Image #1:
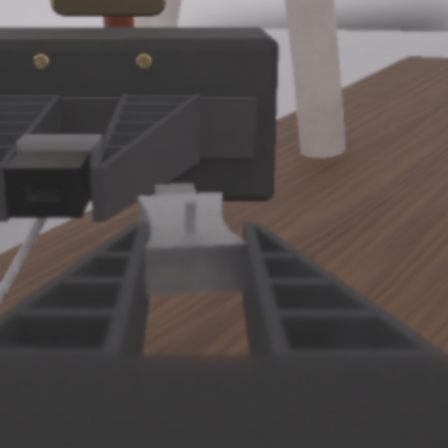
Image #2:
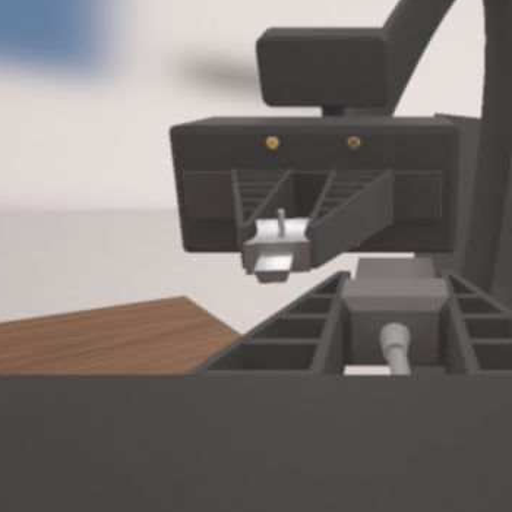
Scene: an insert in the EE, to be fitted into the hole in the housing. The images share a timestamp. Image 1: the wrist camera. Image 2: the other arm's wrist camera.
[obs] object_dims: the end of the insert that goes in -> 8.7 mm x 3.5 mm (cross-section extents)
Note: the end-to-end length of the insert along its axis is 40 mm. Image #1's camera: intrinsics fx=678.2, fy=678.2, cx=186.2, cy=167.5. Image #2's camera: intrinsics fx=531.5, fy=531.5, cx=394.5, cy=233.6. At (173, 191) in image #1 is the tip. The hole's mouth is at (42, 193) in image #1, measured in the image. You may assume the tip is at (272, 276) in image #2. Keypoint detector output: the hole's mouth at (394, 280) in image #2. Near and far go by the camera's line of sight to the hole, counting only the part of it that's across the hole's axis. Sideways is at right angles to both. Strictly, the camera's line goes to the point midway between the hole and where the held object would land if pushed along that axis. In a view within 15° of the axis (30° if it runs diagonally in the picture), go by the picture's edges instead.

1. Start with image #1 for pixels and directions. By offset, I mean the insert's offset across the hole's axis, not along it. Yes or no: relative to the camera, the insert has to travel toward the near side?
No
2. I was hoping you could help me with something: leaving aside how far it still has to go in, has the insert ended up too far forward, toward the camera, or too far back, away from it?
forward
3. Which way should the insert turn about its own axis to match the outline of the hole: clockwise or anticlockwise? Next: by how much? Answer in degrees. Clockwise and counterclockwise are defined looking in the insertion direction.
0°
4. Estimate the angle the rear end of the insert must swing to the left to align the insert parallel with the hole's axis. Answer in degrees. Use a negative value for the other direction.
7
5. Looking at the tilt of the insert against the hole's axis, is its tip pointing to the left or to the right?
left
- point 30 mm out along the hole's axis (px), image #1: (6, 244)
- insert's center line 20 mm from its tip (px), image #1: (183, 224)
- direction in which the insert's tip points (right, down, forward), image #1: [-0.11, -0.29, 0.95]
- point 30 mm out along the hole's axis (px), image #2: (394, 242)
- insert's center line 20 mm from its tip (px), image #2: (279, 252)
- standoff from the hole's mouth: 0.6 mm
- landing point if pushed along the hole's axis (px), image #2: (271, 277)
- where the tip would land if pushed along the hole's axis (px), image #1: (173, 190)
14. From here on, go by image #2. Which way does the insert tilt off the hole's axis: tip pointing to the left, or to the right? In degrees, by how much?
7° right
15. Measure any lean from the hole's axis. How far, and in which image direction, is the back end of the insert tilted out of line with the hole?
7° to the left
